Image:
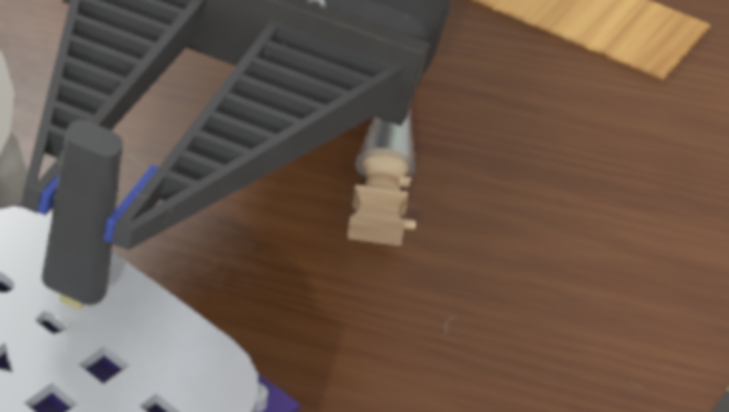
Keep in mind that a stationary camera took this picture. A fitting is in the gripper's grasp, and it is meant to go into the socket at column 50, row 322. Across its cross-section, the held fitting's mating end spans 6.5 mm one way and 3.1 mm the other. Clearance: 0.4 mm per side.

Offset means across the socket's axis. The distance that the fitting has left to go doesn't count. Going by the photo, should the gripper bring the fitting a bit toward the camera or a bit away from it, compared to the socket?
A bit toward the camera, 3.3 mm.

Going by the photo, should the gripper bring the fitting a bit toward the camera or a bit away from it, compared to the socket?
A bit toward the camera, 3.3 mm.

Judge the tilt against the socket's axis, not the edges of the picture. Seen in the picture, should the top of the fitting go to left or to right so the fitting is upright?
left

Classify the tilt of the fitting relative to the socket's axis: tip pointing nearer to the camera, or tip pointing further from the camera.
Further

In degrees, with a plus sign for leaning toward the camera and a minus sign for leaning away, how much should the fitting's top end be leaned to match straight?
-7°

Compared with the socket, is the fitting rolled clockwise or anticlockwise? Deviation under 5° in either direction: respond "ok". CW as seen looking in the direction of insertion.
Anticlockwise

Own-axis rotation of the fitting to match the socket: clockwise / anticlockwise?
Clockwise

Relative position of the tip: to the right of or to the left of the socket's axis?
Right

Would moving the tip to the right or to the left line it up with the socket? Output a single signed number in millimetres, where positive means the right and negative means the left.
-4.9

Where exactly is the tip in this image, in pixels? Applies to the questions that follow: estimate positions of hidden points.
(71, 301)

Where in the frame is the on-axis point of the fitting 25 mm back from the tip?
(81, 231)

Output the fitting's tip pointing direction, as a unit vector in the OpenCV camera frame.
[-0.05, 0.64, 0.77]

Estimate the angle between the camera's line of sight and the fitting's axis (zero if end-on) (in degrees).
37

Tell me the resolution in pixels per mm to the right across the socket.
4.5

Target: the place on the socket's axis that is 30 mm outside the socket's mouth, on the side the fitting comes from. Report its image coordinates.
(47, 226)

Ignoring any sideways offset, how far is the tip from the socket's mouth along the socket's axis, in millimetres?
3.2 mm

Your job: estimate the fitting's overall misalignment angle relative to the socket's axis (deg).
9
